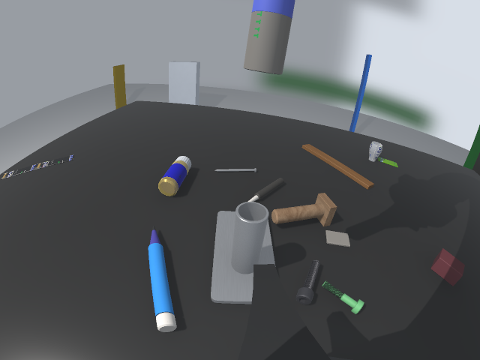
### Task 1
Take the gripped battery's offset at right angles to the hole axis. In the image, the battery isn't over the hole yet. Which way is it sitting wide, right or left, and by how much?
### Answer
Left, 4 mm

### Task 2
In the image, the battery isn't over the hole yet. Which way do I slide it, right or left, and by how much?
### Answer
Right, 4 mm

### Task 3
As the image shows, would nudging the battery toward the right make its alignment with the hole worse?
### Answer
No

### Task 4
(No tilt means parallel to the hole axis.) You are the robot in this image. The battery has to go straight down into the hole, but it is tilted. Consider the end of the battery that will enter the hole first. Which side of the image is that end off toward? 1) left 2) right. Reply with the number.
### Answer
1

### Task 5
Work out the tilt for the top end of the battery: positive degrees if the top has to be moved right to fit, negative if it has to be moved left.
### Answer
-3°

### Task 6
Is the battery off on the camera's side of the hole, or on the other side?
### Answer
the camera's side

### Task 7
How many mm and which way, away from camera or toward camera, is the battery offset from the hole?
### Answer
6 mm toward the camera.
